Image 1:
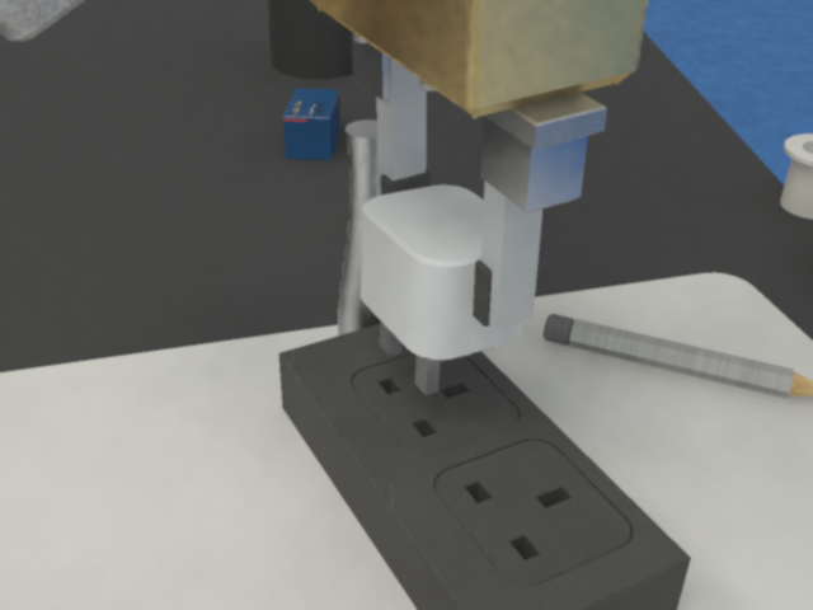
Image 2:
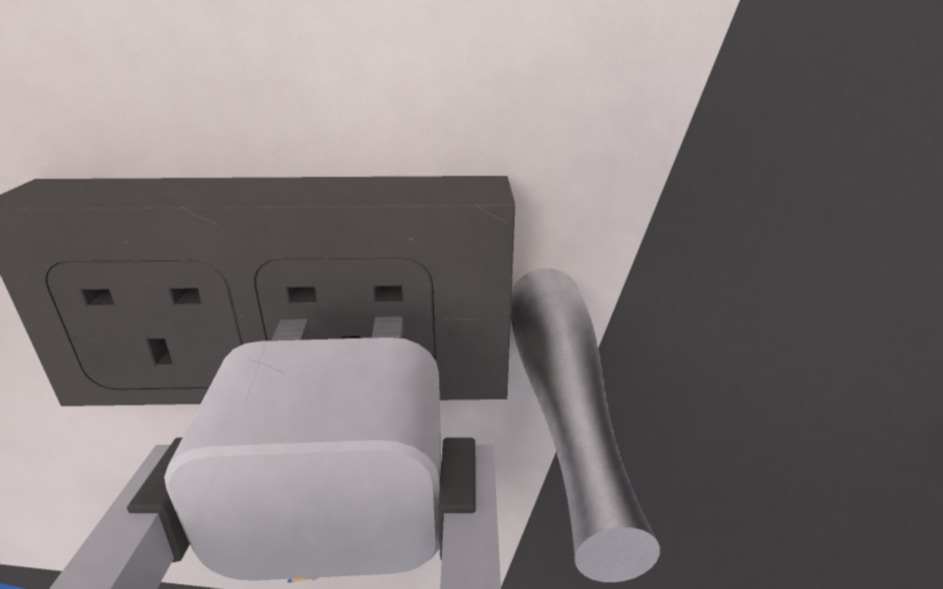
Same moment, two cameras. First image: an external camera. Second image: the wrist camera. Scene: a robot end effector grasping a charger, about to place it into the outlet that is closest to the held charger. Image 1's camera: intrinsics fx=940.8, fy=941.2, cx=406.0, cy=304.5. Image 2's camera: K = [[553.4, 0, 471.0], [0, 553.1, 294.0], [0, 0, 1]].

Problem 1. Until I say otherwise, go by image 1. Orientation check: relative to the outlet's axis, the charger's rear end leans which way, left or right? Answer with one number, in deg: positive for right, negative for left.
1
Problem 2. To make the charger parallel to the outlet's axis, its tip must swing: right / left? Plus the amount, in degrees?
right, 1 degree
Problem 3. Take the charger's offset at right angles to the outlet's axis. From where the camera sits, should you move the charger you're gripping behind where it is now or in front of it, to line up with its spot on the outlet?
In front
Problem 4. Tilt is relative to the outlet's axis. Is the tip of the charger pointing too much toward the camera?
Yes
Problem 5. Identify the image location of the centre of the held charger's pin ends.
[435, 361]
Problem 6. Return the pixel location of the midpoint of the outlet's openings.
[433, 396]
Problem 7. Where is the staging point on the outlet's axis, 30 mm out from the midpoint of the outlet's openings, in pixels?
[437, 314]
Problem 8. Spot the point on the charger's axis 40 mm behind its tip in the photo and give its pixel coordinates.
[444, 242]
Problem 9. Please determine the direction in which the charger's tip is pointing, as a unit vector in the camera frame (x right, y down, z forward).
[-0.04, 0.86, 0.51]
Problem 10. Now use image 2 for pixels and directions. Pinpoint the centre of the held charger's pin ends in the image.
[347, 355]
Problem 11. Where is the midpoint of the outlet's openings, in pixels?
[349, 326]
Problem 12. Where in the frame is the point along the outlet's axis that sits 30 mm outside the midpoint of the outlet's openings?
[326, 400]
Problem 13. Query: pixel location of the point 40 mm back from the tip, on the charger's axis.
[317, 489]
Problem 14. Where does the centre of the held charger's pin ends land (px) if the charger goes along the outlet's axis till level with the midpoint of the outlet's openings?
[355, 329]
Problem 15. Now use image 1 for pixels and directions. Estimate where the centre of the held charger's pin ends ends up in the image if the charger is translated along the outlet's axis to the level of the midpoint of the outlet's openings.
[434, 392]
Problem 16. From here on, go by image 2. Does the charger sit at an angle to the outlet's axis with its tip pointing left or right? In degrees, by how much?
left, 2 degrees
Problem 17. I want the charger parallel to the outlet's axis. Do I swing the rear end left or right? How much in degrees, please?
left, 2 degrees
